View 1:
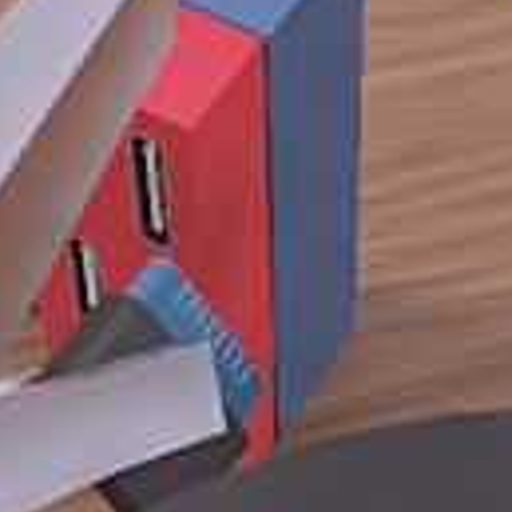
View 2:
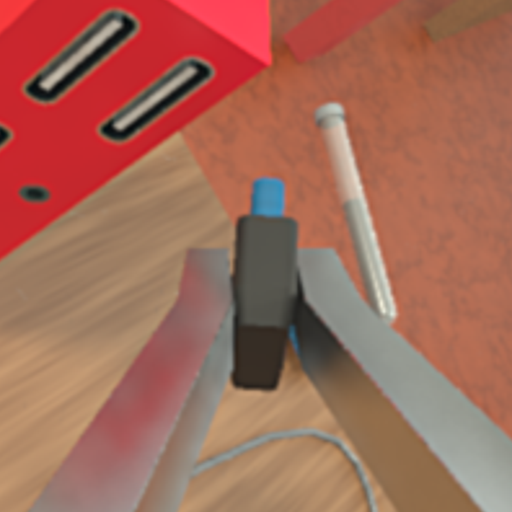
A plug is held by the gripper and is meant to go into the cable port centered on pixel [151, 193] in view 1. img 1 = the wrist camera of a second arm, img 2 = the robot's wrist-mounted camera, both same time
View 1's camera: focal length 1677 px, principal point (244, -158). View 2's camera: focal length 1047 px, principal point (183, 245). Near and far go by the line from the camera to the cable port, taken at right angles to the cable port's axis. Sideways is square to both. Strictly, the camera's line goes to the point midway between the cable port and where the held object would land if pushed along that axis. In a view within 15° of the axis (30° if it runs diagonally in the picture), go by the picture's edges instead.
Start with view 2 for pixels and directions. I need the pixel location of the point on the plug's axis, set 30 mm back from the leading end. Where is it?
(258, 350)

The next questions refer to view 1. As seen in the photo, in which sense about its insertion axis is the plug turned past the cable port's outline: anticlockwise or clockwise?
anticlockwise

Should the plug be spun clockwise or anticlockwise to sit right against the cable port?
clockwise

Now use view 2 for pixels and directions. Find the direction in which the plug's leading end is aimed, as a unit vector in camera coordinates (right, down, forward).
[0.08, -0.83, 0.55]

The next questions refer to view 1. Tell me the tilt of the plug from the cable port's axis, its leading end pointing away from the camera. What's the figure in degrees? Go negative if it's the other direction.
-3

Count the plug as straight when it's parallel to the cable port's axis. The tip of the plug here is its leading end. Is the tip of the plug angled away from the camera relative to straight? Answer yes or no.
no

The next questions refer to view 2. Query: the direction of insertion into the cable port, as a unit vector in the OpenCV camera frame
[0.02, -0.84, 0.55]

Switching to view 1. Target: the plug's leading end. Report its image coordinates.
(211, 322)

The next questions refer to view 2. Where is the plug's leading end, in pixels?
(264, 222)

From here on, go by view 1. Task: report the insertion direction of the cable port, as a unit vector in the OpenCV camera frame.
[0.52, -0.57, 0.64]

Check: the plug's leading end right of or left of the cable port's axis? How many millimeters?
Right, 22.3 mm

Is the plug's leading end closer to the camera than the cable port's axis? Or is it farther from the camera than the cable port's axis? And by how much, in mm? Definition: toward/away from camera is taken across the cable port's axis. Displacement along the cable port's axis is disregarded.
Closer, 15.2 mm

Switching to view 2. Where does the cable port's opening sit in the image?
(153, 102)

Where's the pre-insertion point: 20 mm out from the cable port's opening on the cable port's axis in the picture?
(150, 179)

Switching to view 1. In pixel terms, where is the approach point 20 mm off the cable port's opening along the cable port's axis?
(88, 271)

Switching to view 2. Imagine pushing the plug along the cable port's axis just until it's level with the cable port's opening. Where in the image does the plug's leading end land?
(262, 145)

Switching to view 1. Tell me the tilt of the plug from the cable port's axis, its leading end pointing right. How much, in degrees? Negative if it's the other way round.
2

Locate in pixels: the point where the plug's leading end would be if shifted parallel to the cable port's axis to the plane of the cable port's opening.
(272, 236)
